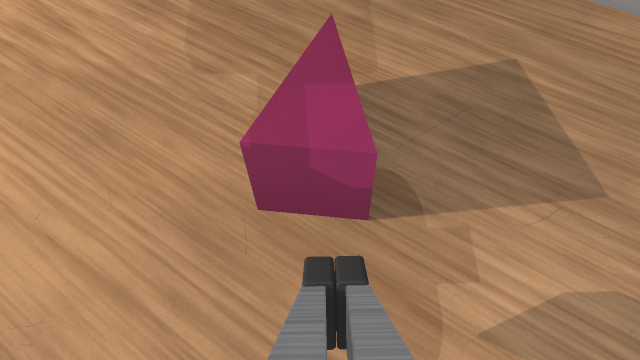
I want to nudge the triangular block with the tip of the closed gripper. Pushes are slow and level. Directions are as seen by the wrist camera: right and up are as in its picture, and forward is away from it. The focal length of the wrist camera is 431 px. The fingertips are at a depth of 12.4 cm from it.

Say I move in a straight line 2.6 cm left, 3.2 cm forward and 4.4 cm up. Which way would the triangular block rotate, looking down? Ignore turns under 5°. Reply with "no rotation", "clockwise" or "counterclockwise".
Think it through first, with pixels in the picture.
The push goes from (334, 287) to (260, 144).
In the picture, it goes mostly up.
The center of mass is at (318, 134). Projected to the push's height, it's at (317, 113).
The push's line passes left of the center of mass.
Pushing up, left of the center of mass, turns it clockwise.
Answer: clockwise
